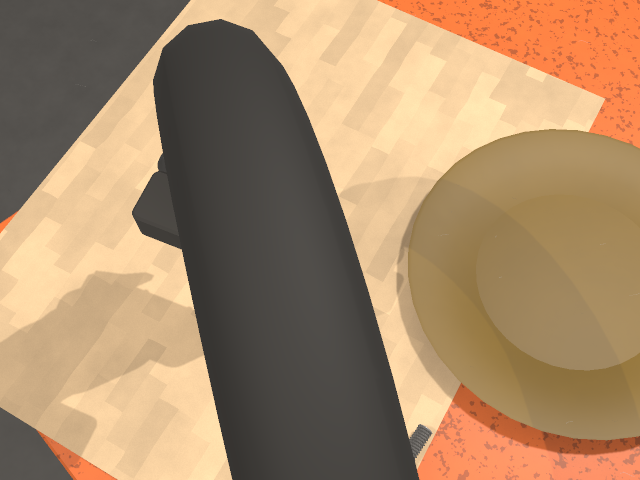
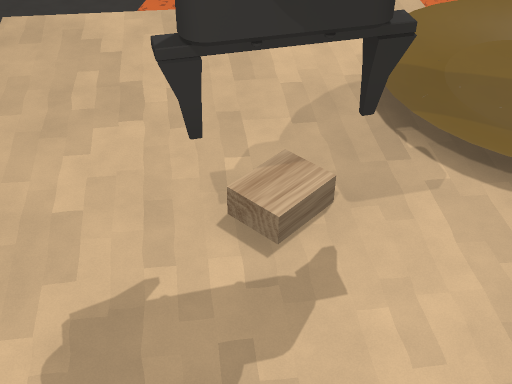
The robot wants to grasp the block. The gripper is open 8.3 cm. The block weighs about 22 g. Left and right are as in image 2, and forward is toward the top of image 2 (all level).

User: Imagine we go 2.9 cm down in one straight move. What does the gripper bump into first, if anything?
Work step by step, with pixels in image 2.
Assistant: Path of the gripper's tip: (283, 124) to (281, 172)
Height above the table: 6.4 cm to 3.5 cm
Nothing is in the way.
Answer: Nothing
